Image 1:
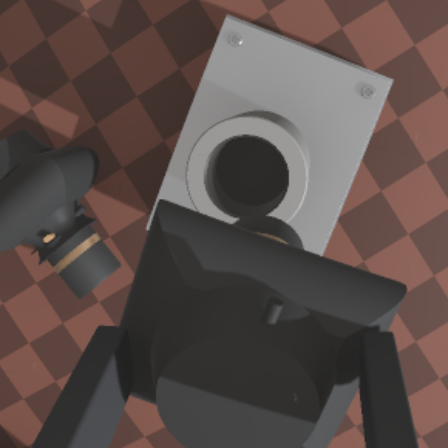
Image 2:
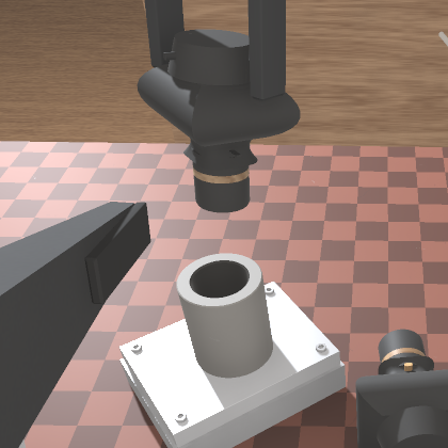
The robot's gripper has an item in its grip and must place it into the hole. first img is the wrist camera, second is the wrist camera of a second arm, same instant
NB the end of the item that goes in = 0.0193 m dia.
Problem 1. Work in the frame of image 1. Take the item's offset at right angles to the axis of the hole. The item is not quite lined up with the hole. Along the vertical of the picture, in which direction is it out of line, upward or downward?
Downward
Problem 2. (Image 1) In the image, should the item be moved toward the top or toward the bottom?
Top
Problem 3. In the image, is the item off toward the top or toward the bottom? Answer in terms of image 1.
Bottom
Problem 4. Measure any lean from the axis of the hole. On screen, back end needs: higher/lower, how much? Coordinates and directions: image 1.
Higher, 10°
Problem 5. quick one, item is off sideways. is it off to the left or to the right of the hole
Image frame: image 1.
to the right
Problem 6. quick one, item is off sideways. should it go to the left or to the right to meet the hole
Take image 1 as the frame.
to the left
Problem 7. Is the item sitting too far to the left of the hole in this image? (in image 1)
No
